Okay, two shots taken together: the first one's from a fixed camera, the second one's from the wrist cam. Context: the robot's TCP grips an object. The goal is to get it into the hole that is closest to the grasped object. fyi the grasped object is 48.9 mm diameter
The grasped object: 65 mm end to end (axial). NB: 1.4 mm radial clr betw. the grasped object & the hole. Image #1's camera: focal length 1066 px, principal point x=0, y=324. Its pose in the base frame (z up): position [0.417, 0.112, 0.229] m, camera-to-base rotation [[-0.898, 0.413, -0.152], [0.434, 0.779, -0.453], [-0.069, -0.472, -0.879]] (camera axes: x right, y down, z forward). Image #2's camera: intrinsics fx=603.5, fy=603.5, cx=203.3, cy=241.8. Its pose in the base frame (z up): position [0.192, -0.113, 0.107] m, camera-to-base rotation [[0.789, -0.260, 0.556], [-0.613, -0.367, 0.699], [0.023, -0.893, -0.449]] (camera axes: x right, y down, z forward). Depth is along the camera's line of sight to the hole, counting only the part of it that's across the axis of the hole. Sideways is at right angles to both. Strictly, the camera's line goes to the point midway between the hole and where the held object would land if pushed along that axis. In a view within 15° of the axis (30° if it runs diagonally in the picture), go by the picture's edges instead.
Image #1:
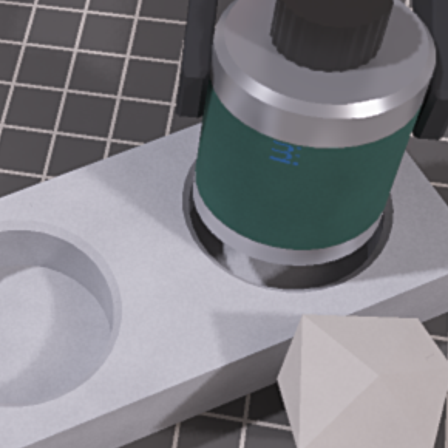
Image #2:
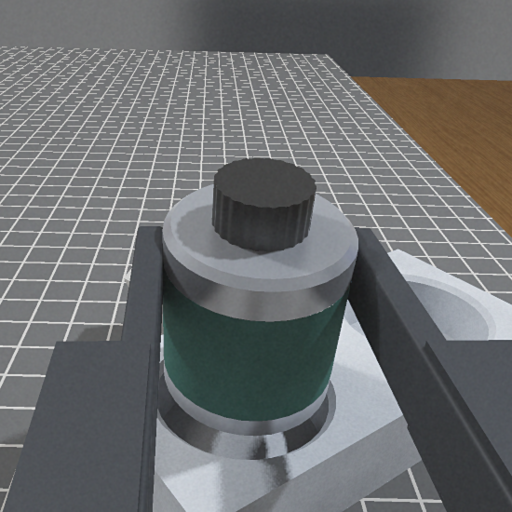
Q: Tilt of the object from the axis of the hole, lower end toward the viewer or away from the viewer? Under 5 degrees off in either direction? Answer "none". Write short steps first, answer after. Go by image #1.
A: If it were straight, the object would be seen about 36° from end-on
It's seen about 44° from end-on
Its top leans 44 - 36 = 8° away from the viewer, so its lower end points toward the viewer
=> toward
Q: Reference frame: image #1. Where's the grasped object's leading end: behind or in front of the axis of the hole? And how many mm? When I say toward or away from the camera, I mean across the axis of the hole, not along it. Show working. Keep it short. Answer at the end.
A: Image #1: lower end at x=285, y=199, hole at x=286, y=202
Image #2: lower end at x=245, y=372, hole at x=242, y=388
Let g be the gap along the axis, d the offset away from image #1's camera, and s the offset to the right in image #1
s ≈ -0.6 mm
In image #1 it looks 0.9 mm out along the axis: 0.59 g + 0.81 d = 0.9
In image #2 it looks 4.8 mm out along the axis: 0.76 g - 0.64 d + 0.03 s = 4.8
Solving: g = 4.5 mm, d = -2.2 mm
=> 2.2 mm in front
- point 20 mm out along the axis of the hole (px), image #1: x=299, y=157
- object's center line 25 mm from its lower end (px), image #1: x=302, y=129
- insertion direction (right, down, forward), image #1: [0.07, 0.47, 0.88]
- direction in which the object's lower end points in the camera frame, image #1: [0.05, 0.59, 0.81]
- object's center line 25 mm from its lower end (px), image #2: x=251, y=309
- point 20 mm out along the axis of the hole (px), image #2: x=245, y=333
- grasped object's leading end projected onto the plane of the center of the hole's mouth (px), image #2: x=244, y=384
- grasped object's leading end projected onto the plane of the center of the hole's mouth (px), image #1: x=282, y=208
